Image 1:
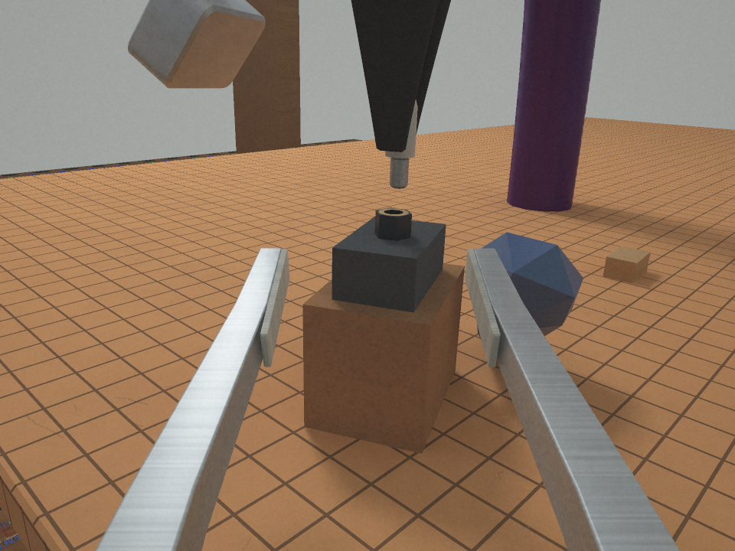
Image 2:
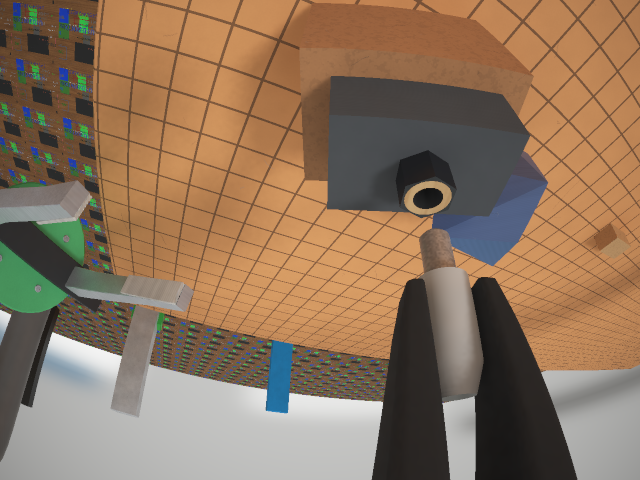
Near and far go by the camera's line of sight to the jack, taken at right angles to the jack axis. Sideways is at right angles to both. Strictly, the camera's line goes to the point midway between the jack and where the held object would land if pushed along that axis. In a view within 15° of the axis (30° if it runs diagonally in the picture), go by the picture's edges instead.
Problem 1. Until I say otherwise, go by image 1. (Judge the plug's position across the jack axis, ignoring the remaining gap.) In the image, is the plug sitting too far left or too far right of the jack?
Right
